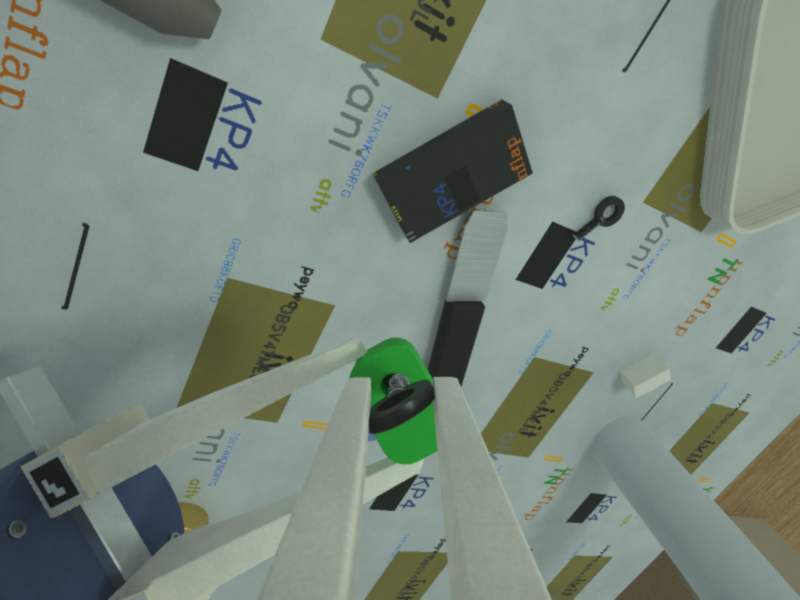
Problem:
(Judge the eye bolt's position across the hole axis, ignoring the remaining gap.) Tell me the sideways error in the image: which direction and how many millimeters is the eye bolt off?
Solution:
Right, 1.5 mm

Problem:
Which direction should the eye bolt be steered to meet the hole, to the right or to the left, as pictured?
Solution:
It should be steered to the left.

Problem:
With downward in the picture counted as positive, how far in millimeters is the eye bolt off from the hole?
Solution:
-1.0 mm

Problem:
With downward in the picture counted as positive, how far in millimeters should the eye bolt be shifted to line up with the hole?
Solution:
+1.0 mm
